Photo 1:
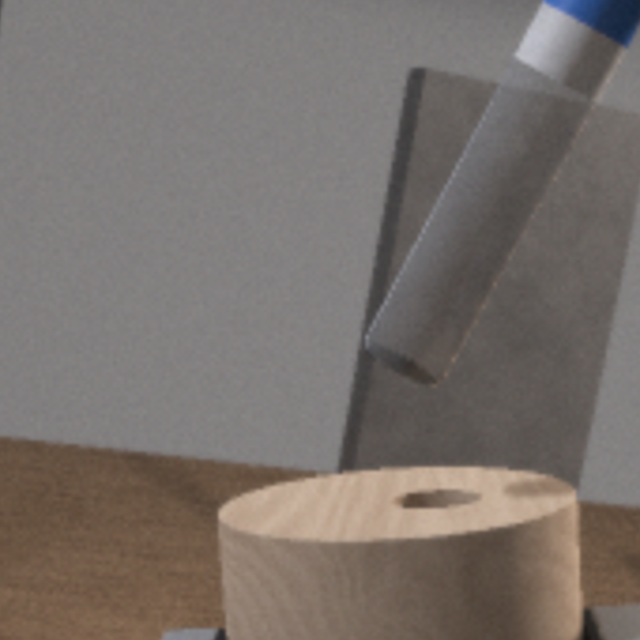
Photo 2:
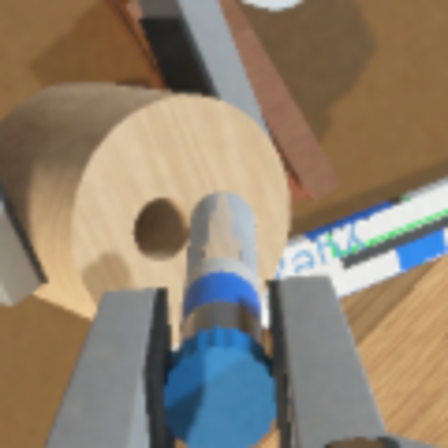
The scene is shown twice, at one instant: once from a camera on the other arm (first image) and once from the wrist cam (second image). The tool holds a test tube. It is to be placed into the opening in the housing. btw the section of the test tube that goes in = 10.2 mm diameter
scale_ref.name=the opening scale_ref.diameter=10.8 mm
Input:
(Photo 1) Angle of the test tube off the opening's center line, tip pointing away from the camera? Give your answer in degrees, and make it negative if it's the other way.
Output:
9
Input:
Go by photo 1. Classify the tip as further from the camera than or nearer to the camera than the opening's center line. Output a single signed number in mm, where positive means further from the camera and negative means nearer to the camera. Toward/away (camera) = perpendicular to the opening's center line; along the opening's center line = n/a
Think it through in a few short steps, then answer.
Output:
Photo 1: tip at (401, 364), opening at (436, 499)
Photo 2: tip at (222, 221), opening at (162, 229)
Let g be the gap along the axis, d the offset away from photo 1's camera, and s the offset to the right in photo 1
s ≈ -3.1 mm
In photo 1 it looks 15.5 mm out along the axis: 0.98 g + 0.2 d = 15.5
In photo 2 it looks -3.8 mm across the axis (down is positive): 0.7 d + 0.71 s = -3.8
Solving: g = 16.3 mm, d = -2.3 mm
So: -2.3
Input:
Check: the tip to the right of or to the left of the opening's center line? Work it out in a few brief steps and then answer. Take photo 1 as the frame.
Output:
Tip at (401, 364), opening at (436, 499)
Gap along the axis ≈ 16.2 mm
Pushed straight in, it lands at (409, 504)
Its miss has a component of 26.9 px to the left
Scale that way ≈ 8.6 px/mm
Offset = 26.9 / 8.6 = 3.1 mm
So: left
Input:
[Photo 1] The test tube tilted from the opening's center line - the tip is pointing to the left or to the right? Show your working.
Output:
Tip at (401, 364)
30 mm back along its center line: (529, 128)
If it were straight, that would be at (385, 96)
The difference has a component of 140.4 px to the right
At about 9.09 px/mm, that's 140.4 / 9.09 = 15.4 mm
Its rear end leans asin(15.4 / 30) = 31° that way, so its tip points to the left
So: left
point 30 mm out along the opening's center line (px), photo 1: (421, 241)
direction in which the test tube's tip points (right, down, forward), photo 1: [-0.47, 0.85, 0.25]
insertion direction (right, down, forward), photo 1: [0.05, 0.99, 0.15]
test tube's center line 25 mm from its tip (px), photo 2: (221, 269)
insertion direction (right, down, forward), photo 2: [-0.54, -0.06, 0.84]
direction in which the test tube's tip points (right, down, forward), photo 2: [-0.02, -0.18, 0.98]
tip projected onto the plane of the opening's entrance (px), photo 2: (171, 207)
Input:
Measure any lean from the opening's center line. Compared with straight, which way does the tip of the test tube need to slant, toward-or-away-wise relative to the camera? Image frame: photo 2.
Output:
Toward the camera
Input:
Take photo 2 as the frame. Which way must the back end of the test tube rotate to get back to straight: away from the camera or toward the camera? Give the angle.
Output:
Away from the camera, 28°
